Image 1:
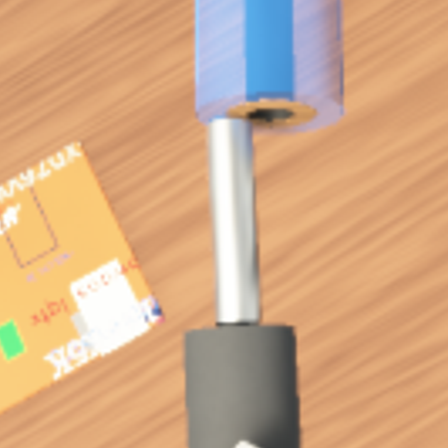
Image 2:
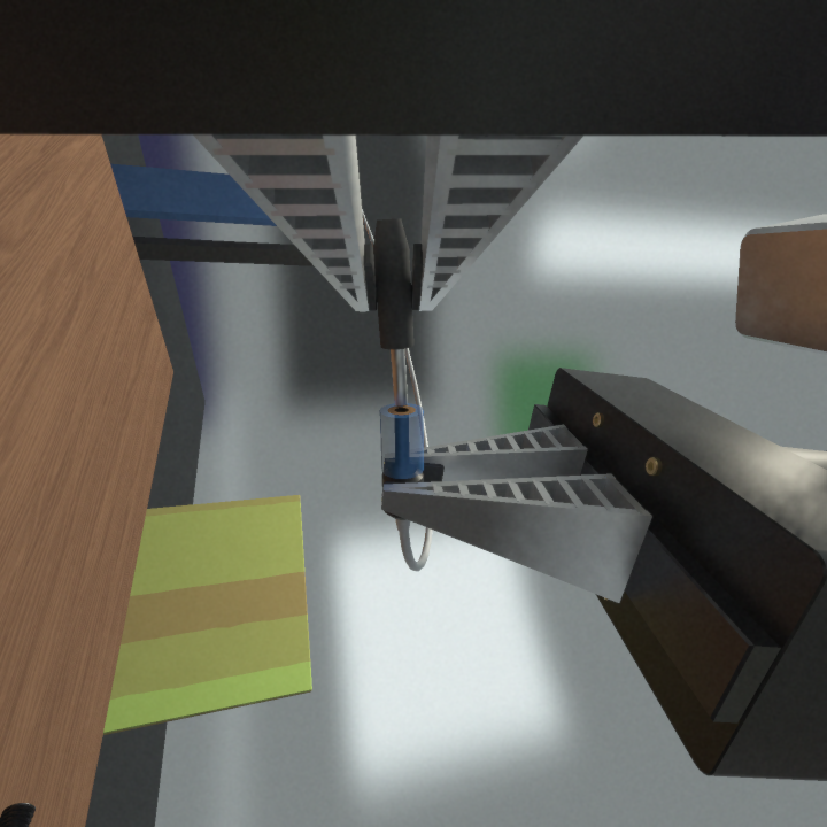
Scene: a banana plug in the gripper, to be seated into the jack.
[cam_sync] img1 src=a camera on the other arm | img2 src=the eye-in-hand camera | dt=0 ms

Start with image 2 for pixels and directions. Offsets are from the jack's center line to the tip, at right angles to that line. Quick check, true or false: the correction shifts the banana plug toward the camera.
True
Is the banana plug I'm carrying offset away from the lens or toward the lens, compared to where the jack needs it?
It's offset away from the lens.
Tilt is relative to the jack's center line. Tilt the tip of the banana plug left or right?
Left
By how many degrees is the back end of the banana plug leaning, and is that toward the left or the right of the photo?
3°, toward the left.
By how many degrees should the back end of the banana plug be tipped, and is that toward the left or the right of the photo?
3°, toward the right.
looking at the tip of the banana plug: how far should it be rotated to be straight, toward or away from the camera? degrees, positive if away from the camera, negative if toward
-2°
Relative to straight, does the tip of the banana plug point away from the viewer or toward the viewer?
away
